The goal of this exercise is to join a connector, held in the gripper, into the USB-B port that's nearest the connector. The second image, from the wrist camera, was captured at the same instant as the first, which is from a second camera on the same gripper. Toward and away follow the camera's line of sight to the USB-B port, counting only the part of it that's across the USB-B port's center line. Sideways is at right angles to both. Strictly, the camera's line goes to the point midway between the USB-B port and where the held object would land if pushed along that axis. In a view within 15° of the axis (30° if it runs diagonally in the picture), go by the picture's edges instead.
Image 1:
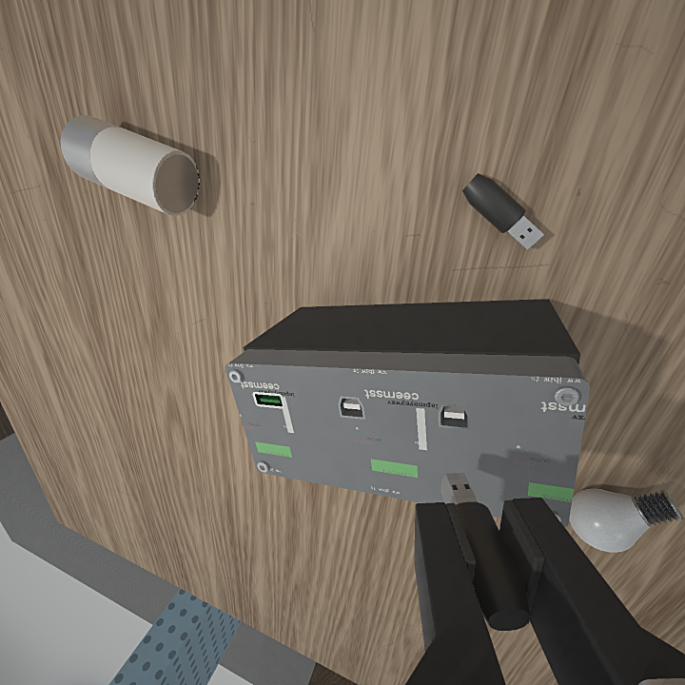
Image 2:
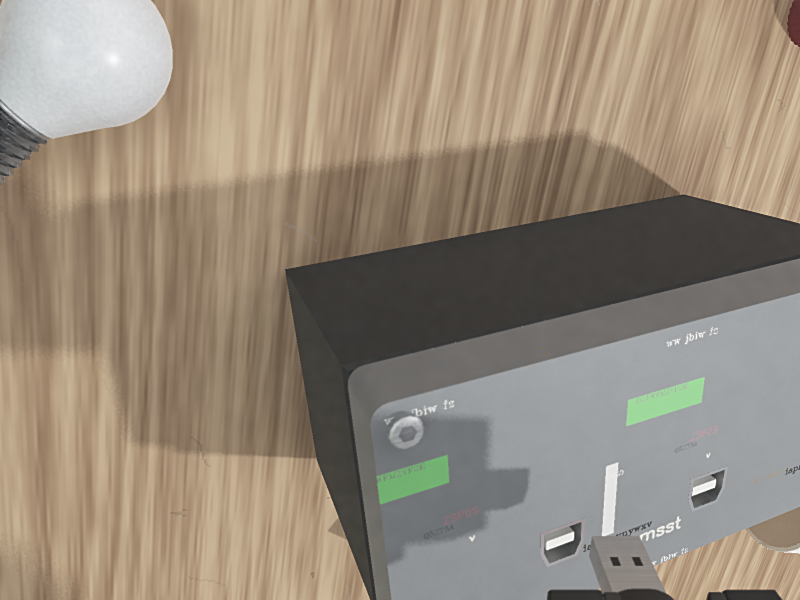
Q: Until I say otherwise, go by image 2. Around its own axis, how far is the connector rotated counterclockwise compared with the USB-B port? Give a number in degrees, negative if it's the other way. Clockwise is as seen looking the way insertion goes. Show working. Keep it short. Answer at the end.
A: Across its tip, its midline runs from x=589, y=551 to x=635, y=551
Matched to the USB-B port, that would run from x=588, y=553 to x=636, y=550
So it's rolled about 4° clockwise
So: -4
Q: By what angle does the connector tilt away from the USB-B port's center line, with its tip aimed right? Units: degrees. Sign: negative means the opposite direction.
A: 17
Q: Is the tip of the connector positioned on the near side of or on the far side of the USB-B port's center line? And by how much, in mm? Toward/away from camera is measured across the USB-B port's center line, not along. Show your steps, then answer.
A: Image 2: tip at x=612, y=551, USB-B port at x=562, y=543
Image 1: tip at x=454, y=481, USB-B port at x=453, y=416
Let g be the gap along the axis, d the offset away from image 2's camera, and s the offset to the right in image 2
s ≈ 6.0 mm
In image 2 it looks 6.0 mm out along the axis: 0.81 g + 0.59 d - 0.02 s = 6.0
In image 1 it looks 19.5 mm out along the axis: 0.59 g - 0.64 d + 0.5 s = 19.5
Solving: g = 15.8 mm, d = -11.3 mm
So: Near side, 11.3 mm
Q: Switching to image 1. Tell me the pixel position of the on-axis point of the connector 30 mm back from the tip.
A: x=494, y=582
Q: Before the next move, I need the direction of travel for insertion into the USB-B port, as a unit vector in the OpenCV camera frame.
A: [0.35, -0.41, 0.84]
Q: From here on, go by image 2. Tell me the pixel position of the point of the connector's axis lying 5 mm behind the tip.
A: x=621, y=575
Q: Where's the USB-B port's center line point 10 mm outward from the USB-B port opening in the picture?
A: x=592, y=580
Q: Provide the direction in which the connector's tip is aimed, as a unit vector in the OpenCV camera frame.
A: [0.00, -0.39, 0.92]
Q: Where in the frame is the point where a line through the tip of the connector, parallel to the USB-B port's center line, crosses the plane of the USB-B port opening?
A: x=560, y=494
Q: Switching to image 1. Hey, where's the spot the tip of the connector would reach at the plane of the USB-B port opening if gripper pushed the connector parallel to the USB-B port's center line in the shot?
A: x=457, y=447
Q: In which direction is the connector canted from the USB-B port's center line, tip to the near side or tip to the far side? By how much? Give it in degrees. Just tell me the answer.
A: Far side, 2°
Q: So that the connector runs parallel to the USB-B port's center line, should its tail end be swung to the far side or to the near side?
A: Far side
